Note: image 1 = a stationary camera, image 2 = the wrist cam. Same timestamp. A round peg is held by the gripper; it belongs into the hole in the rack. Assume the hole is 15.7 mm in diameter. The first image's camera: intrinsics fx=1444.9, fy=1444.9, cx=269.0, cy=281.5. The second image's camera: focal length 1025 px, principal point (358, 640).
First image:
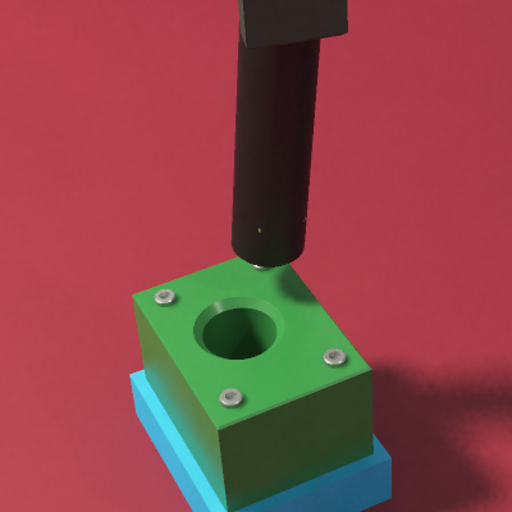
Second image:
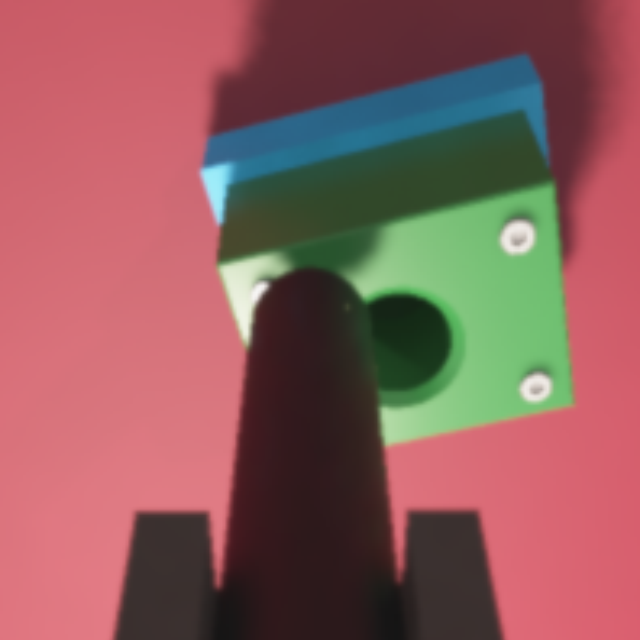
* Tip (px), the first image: (267, 247)
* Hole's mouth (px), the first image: (239, 327)
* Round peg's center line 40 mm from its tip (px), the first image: (276, 85)
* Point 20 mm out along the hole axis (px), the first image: (231, 254)
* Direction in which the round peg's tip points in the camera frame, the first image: [-0.04, 0.77, 0.64]
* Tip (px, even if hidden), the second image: (310, 324)
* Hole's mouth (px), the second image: (398, 350)
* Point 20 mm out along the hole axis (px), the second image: (409, 431)
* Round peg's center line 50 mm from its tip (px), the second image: (310, 545)
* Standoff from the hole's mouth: 9.4 mm
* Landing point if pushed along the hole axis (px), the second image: (310, 289)
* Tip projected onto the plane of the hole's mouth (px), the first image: (270, 281)

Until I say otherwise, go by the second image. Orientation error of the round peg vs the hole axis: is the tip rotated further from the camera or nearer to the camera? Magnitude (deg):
Further, 6 degrees

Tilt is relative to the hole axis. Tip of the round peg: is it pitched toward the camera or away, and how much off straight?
Away, 6°

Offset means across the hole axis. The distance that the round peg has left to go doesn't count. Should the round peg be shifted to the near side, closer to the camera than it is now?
No

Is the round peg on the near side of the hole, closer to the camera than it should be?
Yes

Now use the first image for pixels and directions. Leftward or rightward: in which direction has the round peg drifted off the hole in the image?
Rightward

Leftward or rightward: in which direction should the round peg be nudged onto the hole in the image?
Leftward

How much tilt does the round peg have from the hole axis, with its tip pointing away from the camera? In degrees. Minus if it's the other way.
-1

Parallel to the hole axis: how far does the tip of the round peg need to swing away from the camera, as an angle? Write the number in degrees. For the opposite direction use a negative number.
1
